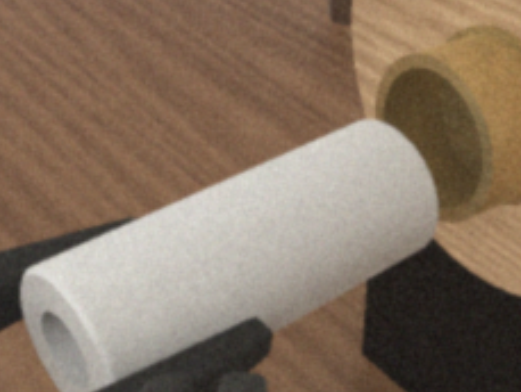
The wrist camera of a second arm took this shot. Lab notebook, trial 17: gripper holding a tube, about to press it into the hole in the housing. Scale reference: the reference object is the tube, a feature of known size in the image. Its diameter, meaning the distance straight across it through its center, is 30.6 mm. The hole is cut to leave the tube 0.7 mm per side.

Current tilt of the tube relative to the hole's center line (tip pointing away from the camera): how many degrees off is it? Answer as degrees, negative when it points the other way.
+2

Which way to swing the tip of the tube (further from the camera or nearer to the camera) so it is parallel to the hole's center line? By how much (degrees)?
Nearer, 2°

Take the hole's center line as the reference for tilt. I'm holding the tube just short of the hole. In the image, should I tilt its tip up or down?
Down

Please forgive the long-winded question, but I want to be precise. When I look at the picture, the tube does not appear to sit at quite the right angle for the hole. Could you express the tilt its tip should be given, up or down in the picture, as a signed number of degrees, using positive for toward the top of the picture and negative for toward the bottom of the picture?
-5°

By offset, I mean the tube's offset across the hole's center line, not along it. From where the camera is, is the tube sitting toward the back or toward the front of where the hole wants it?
back

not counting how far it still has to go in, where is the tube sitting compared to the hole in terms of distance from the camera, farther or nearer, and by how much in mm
farther, 4 mm
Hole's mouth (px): (430, 139)
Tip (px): (386, 187)
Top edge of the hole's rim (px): (405, 70)
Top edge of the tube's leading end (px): (357, 122)
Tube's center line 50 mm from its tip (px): (197, 282)
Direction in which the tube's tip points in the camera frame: [0.71, -0.39, 0.58]
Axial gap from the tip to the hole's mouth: 12 mm
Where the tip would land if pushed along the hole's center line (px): (429, 170)
